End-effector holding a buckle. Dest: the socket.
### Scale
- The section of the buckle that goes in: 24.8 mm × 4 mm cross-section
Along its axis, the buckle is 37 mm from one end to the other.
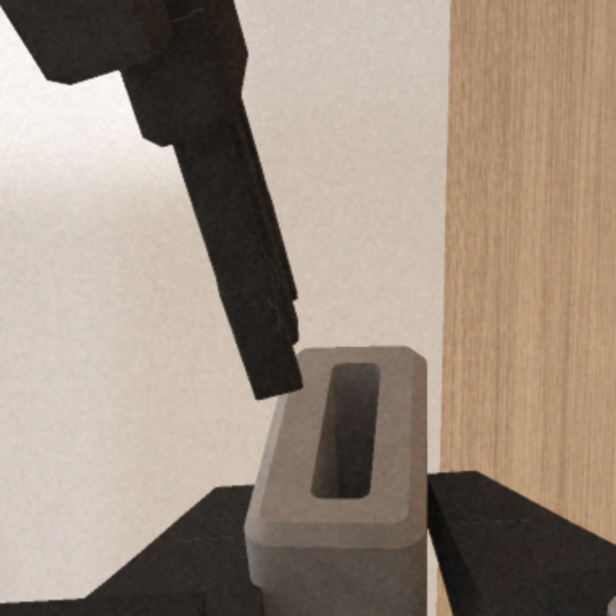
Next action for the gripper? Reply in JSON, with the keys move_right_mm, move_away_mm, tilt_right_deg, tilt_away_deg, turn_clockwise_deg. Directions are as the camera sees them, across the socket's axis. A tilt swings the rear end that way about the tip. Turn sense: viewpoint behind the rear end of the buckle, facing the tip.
{"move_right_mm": 6.1, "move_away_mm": 4.8, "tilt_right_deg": 11, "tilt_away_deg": -3, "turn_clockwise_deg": 8}
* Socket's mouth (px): (349, 423)
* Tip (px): (278, 340)
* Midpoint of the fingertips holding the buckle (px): (177, 25)
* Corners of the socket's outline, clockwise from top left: (332, 363), (381, 362), (369, 499), (308, 498)
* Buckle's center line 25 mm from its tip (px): (192, 56)
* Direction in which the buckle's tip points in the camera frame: [0.29, 0.83, 0.48]
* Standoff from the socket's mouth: 12.3 mm
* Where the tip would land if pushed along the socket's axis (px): (289, 453)
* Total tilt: 11°
